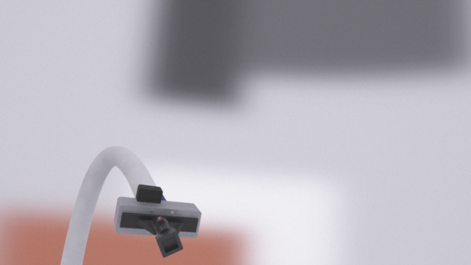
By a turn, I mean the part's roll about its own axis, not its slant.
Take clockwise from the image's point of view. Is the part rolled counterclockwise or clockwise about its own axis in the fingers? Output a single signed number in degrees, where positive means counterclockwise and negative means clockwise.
+30.0

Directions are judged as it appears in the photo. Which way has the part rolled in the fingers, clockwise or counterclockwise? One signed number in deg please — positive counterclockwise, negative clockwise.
+30.0

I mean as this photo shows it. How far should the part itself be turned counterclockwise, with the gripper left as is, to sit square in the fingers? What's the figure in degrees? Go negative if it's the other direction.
-30.0

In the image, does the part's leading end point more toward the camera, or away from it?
Toward
